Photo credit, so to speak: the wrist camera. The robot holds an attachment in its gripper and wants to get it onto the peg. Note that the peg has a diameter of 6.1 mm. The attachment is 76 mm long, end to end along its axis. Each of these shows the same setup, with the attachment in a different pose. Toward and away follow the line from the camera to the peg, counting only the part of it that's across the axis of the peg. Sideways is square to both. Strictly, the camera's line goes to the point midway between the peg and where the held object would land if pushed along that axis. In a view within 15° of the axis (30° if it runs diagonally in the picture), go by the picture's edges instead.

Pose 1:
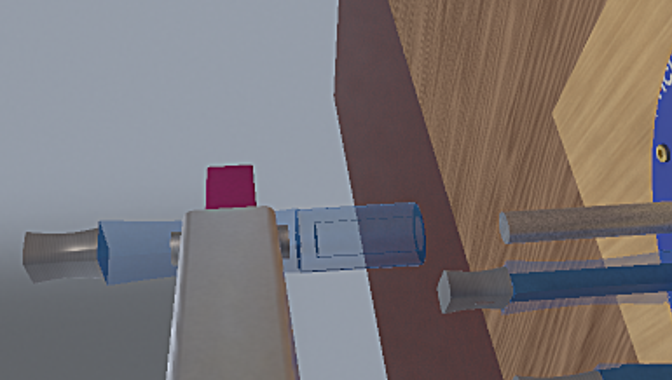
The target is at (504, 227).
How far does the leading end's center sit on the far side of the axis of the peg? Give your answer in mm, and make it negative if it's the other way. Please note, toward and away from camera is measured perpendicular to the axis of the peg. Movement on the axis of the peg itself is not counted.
0.0
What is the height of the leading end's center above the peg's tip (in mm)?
17.1

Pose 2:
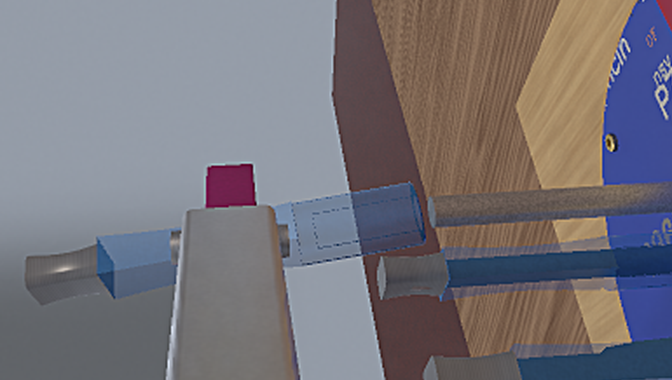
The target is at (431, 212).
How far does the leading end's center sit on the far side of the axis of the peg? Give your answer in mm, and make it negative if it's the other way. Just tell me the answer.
-3.3
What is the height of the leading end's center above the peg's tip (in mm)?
3.5

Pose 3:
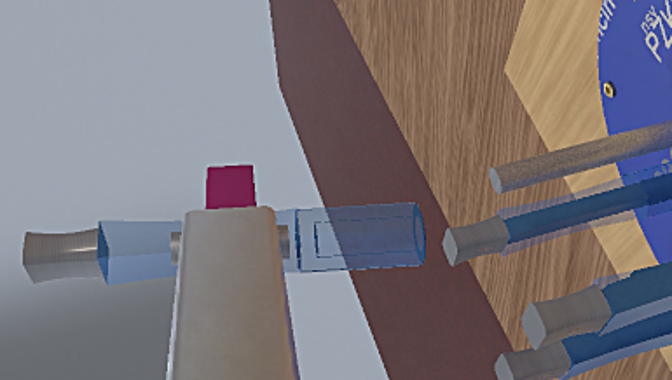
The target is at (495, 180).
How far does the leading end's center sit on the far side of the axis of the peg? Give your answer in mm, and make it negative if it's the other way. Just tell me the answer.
-21.1
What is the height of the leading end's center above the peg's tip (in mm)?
25.8

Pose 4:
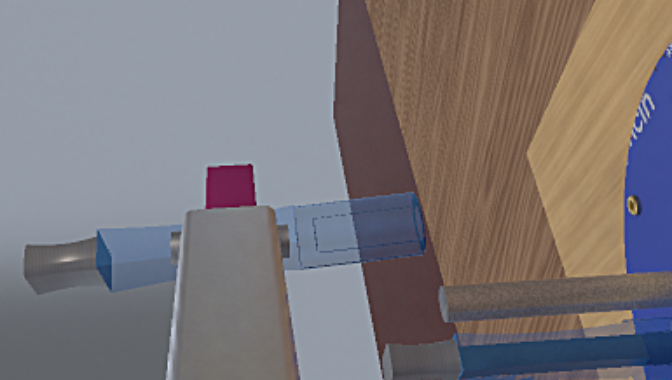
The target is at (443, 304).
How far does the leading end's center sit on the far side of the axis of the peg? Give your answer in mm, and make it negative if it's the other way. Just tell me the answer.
9.8
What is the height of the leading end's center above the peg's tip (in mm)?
0.6

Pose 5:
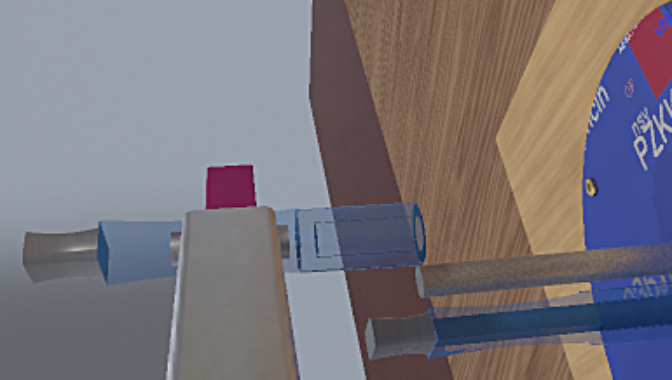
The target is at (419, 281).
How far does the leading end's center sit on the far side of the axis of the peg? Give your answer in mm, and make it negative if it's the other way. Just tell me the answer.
-7.1
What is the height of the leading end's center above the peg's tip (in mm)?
0.3

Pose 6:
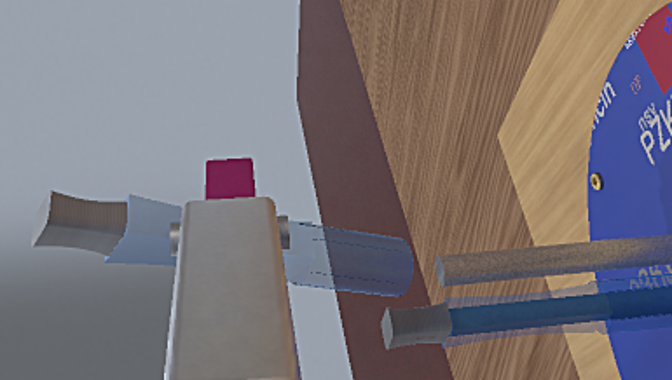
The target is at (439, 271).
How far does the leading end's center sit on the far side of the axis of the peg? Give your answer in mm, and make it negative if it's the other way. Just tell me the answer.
4.4
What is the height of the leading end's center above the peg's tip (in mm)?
7.7

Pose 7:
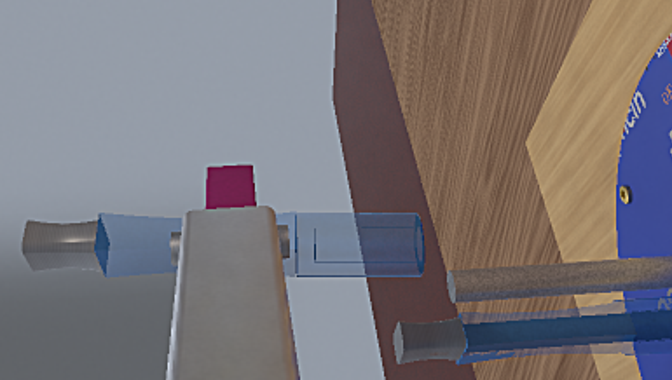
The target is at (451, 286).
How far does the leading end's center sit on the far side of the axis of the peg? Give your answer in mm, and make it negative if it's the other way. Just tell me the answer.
-5.9
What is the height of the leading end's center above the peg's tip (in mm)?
6.6
